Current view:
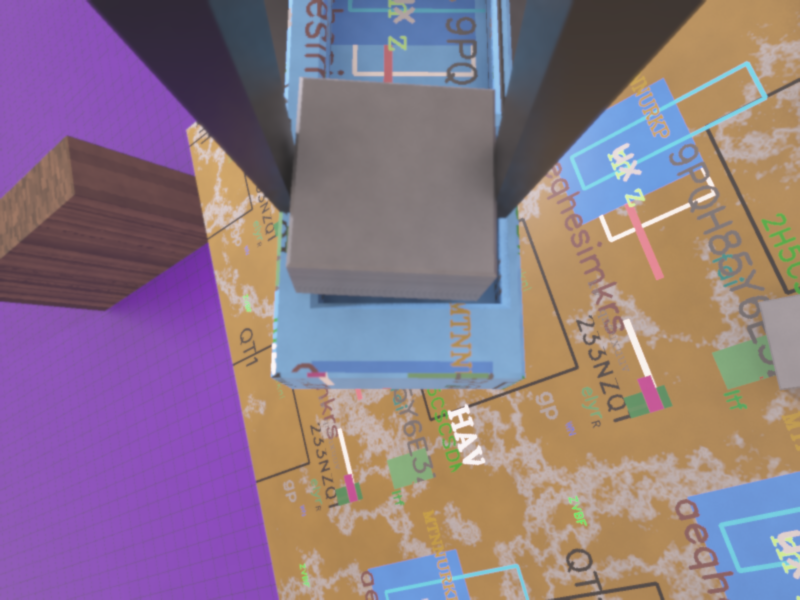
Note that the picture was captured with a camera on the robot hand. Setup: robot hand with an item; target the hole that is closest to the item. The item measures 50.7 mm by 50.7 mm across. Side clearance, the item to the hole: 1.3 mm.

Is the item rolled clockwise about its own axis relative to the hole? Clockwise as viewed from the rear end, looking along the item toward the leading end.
yes
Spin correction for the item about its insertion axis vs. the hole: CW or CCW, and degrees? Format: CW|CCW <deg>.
CCW 2
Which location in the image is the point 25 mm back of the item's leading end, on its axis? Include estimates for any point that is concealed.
(395, 177)
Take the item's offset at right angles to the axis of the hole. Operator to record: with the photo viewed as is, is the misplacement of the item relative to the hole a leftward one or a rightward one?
Leftward
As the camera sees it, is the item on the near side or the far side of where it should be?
the near side
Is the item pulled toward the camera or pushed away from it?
pulled
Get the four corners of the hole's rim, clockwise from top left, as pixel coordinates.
(322, 131), (497, 132), (503, 302), (317, 301)
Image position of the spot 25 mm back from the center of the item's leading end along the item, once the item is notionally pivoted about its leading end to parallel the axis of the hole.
(388, 177)
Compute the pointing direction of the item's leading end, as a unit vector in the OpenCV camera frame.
[-0.07, 0.23, 0.97]
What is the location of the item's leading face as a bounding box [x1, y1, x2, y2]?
[299, 131, 473, 298]
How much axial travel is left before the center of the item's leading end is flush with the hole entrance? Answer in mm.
3 mm
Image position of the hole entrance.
(410, 214)
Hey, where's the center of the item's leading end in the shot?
(389, 212)
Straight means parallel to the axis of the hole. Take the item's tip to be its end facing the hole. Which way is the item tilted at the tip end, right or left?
Left
